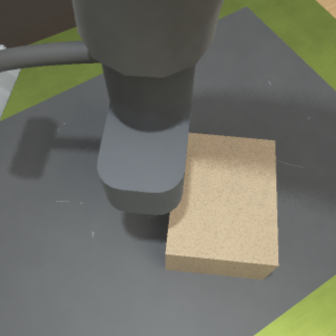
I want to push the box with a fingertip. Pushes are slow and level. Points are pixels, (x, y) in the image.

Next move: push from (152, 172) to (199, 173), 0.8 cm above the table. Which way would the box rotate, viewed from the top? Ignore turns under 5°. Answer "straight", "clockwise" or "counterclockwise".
clockwise
